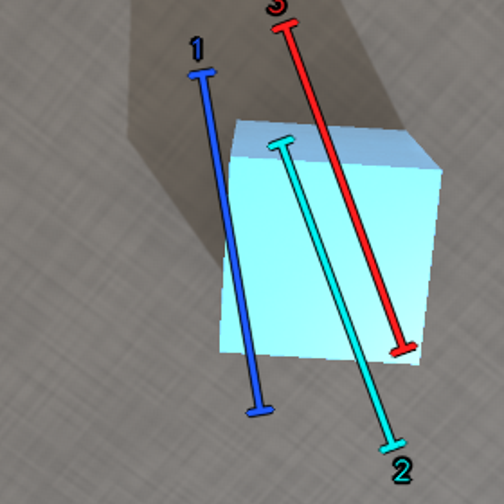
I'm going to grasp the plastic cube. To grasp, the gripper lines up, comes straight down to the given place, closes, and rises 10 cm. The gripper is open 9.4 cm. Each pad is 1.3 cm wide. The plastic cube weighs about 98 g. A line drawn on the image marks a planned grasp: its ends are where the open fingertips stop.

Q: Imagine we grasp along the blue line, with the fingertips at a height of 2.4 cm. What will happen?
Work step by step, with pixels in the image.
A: Open fingertips: (202, 73) and (260, 411)
Way in: clear.
The fingers overlap it by 2.4 cm from their tips.
Width at the pads: 4.8 cm
Once gripped, the pads press on it about 5° from head-on.
Weight: about 98 g
Center of mass: (320, 232), 2.3 cm horizontally from the middle of where it's gripped
The pads can hold that.
Answer: It's held firmly, and lifts cleanly.
